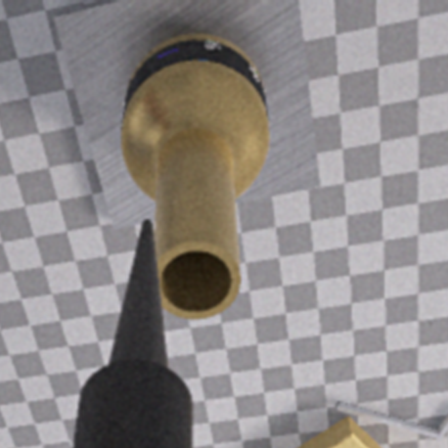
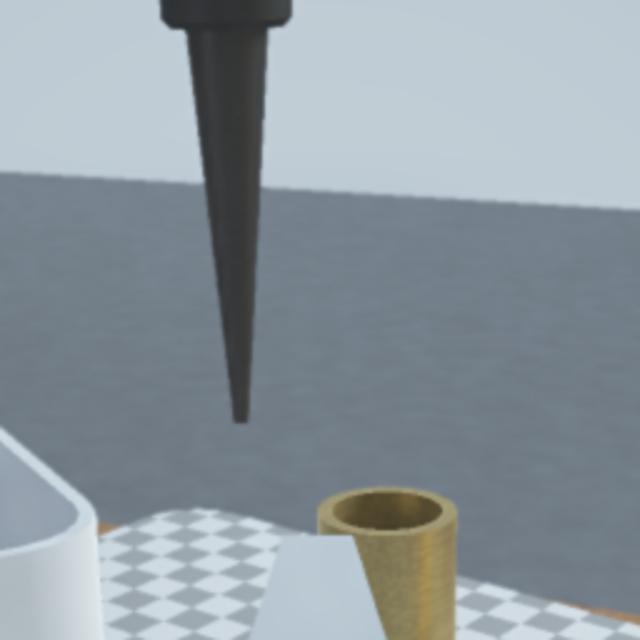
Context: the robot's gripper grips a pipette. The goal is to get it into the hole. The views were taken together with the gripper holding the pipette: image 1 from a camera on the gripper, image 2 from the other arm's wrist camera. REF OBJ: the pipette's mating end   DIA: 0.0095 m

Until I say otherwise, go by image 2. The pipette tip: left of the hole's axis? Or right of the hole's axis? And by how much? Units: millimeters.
Left, 17.3 mm
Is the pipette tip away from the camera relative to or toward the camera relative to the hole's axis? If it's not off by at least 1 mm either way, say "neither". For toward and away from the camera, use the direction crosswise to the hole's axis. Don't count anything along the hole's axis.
Away
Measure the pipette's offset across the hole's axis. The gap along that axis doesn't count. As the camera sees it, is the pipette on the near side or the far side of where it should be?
the far side
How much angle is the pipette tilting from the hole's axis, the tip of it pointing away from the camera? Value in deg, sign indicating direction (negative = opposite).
0
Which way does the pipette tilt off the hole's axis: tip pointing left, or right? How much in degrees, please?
0 degrees
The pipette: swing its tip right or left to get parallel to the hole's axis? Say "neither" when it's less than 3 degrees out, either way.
neither
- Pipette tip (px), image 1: (147, 224)
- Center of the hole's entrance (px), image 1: (196, 282)
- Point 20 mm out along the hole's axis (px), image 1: (196, 346)
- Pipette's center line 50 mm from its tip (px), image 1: (134, 418)
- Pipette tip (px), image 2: (241, 421)
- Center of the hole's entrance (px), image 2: (387, 510)
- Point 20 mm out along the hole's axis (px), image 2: (386, 347)
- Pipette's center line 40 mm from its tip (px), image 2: (229, 86)
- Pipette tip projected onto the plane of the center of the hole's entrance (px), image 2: (243, 492)
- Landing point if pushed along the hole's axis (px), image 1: (149, 197)
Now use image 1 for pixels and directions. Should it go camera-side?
No.
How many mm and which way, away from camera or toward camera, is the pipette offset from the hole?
16.6 mm toward the camera.
